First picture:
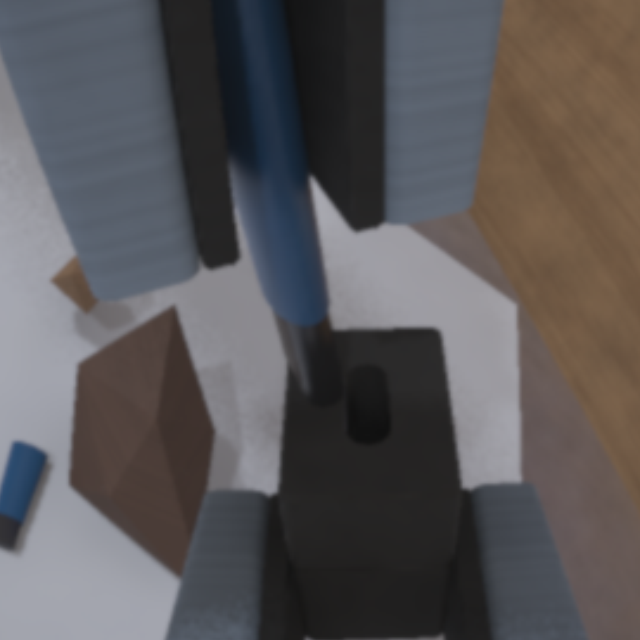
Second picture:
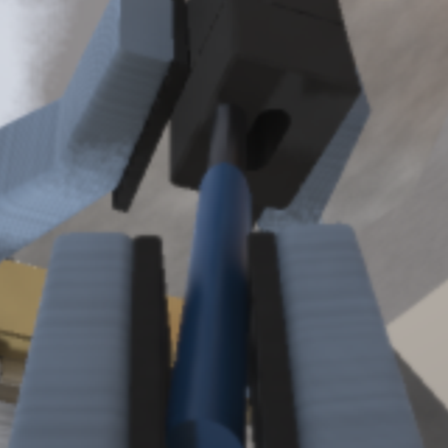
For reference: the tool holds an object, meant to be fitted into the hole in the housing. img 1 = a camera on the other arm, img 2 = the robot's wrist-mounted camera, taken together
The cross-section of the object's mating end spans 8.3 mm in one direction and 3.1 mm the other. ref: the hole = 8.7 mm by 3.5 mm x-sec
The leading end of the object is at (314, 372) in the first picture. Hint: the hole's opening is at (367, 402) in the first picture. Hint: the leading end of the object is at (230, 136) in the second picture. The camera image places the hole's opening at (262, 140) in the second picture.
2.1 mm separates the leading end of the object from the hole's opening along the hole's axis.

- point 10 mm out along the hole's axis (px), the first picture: (364, 303)
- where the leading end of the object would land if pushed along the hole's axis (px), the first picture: (316, 391)
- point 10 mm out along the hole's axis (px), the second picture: (271, 217)
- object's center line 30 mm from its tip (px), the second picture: (207, 415)
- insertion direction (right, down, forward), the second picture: [-0.06, -0.57, 0.82]
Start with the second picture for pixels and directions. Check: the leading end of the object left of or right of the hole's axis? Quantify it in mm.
left, 3.0 mm
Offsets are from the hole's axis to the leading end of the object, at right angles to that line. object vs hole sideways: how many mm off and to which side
3.0 mm, left
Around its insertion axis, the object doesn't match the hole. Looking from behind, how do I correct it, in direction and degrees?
Clockwise by 22°
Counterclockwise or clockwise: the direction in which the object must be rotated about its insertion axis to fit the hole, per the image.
clockwise
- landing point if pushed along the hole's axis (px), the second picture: (229, 121)
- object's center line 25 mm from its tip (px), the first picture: (244, 70)
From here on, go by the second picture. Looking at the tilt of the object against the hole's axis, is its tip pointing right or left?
right
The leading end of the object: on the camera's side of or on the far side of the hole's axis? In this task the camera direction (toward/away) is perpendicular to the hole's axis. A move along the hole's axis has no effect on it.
camera's side
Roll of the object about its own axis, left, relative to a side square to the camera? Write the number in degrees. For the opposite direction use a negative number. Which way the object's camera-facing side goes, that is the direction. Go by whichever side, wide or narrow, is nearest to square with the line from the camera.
4
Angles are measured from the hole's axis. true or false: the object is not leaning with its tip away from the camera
false
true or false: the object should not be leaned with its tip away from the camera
true
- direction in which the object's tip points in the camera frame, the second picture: [0.05, -0.54, 0.84]
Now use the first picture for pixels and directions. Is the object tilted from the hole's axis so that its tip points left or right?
right
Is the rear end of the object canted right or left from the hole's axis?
left
